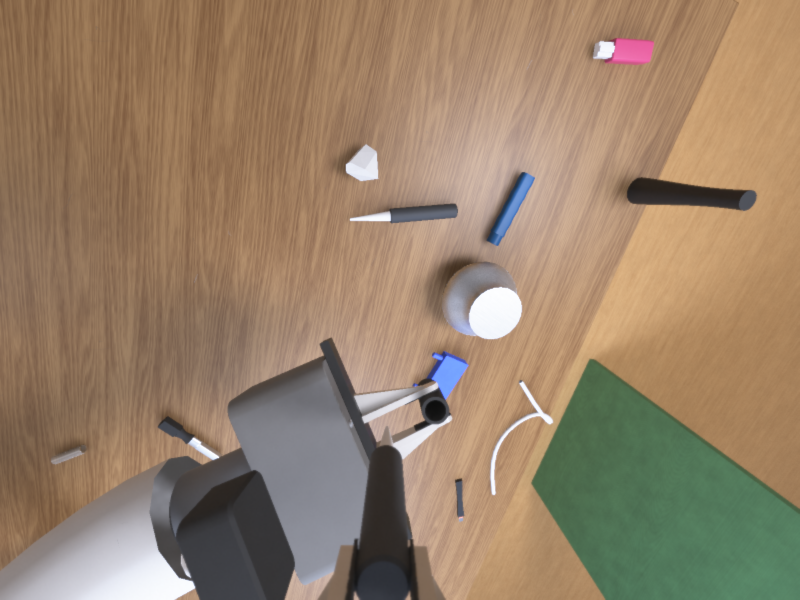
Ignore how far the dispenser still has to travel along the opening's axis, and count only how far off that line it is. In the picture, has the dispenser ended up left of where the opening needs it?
Yes
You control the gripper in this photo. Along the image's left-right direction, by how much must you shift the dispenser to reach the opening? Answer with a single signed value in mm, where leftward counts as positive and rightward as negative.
-29.6 mm
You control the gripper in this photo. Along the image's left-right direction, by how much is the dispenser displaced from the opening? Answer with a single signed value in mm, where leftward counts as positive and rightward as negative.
+29.6 mm
